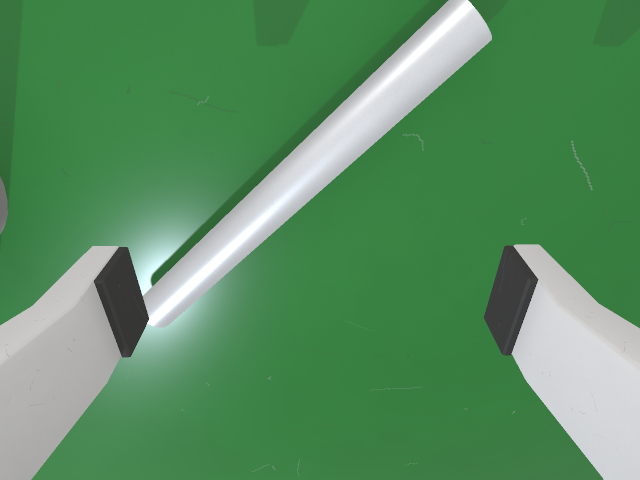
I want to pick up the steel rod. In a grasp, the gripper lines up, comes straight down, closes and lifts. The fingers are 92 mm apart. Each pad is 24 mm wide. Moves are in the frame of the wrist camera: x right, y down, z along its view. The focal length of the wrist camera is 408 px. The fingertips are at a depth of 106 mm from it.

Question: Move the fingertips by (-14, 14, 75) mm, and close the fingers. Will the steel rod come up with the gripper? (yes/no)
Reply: no

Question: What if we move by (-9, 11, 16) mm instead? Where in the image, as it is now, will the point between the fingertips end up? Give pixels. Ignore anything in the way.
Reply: (288, 315)

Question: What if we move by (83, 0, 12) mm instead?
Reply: (602, 279)

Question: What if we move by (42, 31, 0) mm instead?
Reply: (476, 402)

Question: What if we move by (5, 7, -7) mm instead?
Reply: (338, 315)

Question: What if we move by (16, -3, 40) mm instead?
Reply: (362, 262)

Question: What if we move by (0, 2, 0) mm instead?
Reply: (316, 292)

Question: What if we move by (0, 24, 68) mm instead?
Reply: (318, 322)

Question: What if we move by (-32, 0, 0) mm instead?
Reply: (195, 283)
